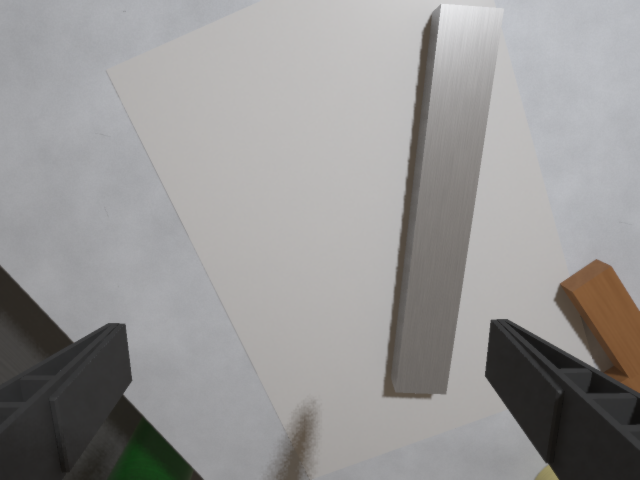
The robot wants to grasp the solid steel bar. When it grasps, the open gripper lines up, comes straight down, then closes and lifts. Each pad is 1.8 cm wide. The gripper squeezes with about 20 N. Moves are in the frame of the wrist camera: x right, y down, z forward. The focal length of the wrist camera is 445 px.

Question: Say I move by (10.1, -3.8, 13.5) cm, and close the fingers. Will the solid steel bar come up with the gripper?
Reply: Yes

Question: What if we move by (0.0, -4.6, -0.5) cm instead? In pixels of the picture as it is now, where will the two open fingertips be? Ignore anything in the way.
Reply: (122, 184) and (493, 182)

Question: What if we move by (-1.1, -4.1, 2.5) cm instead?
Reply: (127, 210) and (426, 208)

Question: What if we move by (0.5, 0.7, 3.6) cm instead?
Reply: (187, 345) and (463, 341)

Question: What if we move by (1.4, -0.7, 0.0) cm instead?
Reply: (182, 326) and (538, 323)
